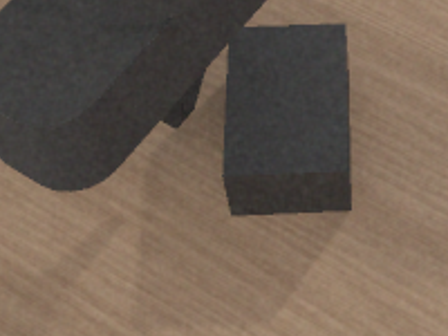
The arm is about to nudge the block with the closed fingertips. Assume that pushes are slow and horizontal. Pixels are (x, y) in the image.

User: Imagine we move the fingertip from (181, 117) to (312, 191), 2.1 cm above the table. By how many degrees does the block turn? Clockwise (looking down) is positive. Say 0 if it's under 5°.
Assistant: -42
